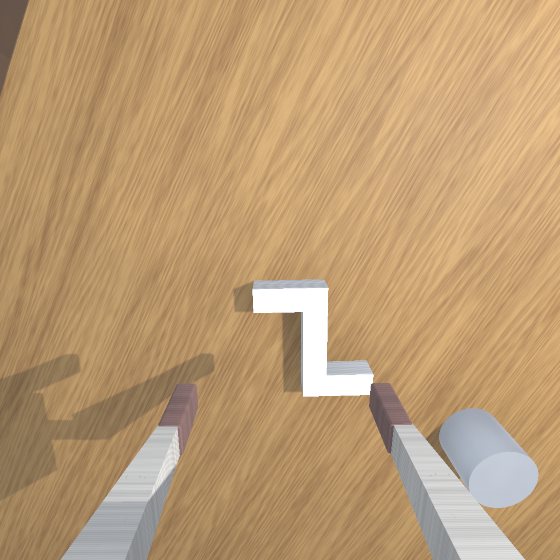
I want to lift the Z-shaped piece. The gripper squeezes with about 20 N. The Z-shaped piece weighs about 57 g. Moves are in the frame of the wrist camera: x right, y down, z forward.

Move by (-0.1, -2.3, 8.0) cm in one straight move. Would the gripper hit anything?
No

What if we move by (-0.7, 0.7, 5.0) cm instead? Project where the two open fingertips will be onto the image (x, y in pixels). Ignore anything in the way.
(204, 381) and (336, 380)

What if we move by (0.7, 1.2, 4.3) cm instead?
(227, 394) and (363, 393)

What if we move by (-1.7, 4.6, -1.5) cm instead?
(148, 522) and (337, 520)
